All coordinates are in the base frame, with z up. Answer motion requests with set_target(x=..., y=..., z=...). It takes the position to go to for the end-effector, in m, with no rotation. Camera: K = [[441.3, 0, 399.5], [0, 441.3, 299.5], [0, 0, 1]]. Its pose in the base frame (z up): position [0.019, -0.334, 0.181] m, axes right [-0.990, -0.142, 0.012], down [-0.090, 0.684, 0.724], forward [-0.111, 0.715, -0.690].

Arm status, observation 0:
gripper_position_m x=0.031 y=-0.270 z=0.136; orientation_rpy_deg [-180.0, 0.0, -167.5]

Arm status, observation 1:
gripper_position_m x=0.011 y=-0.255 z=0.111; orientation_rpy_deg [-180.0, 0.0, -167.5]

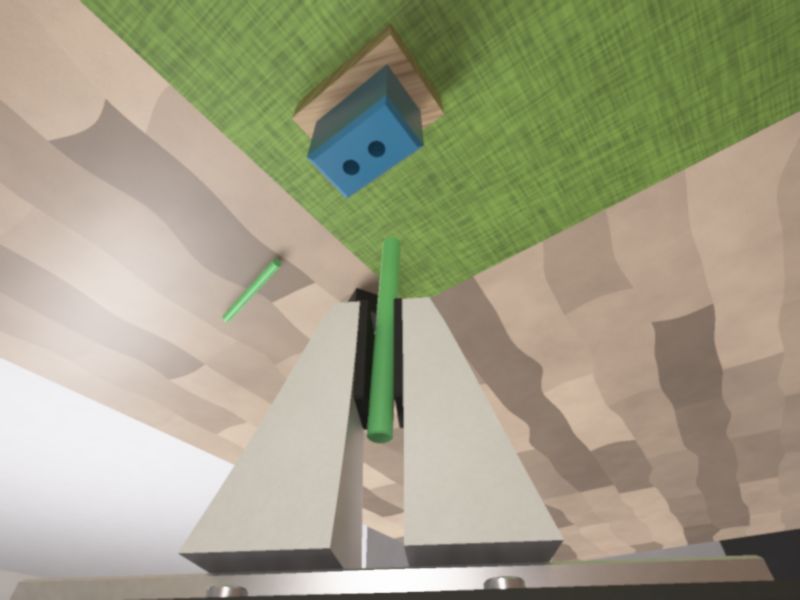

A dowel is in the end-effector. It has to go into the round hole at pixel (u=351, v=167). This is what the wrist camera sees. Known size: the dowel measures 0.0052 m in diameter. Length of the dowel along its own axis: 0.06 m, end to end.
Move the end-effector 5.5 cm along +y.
set_target(x=0.011, y=-0.200, z=0.111)

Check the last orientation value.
[-180.0, 0.0, -167.5]

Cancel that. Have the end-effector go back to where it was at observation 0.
set_target(x=0.031, y=-0.270, z=0.136)
